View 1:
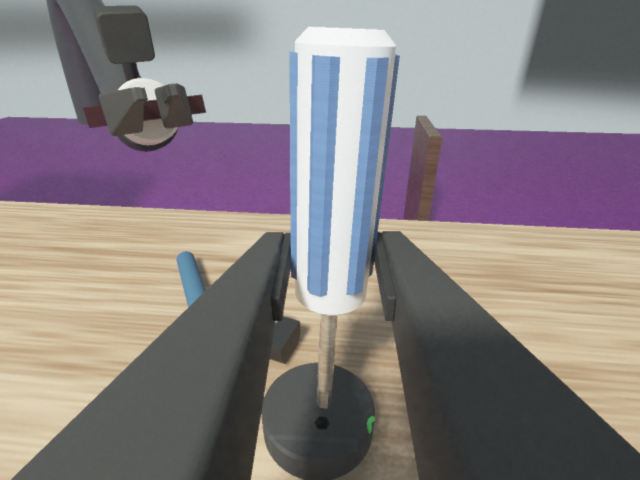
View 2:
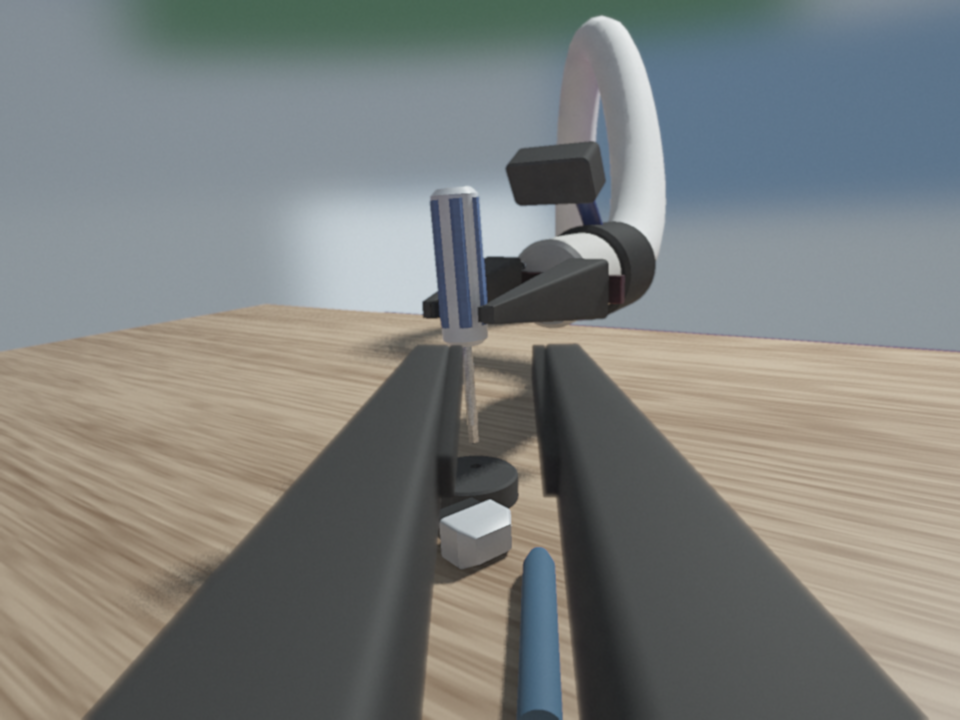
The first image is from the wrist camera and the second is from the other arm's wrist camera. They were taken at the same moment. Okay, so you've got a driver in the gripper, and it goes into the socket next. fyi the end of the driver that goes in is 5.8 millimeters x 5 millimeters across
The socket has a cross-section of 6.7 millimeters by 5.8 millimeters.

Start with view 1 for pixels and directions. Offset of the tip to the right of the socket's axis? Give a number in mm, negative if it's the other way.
1

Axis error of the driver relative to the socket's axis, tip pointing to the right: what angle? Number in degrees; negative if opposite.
-2

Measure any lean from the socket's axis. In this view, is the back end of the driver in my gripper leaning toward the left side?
No

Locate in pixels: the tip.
(323, 403)

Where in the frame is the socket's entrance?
(322, 422)

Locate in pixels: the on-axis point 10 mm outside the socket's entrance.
(322, 407)

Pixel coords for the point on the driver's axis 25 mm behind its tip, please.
(326, 358)

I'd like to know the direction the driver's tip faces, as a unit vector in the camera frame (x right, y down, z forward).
[-0.03, 0.87, 0.49]

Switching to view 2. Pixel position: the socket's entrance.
(475, 466)

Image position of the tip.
(474, 441)

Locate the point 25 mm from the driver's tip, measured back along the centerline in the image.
(470, 396)

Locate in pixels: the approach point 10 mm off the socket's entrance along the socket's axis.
(474, 448)

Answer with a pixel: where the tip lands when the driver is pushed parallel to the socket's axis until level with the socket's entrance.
(475, 465)

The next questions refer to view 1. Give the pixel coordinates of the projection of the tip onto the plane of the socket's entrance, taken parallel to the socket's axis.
(323, 424)

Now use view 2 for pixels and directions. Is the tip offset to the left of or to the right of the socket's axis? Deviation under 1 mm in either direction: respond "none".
none

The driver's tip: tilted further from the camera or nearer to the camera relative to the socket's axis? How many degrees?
1 degree nearer

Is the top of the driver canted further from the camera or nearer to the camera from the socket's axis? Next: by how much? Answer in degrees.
1 degree further
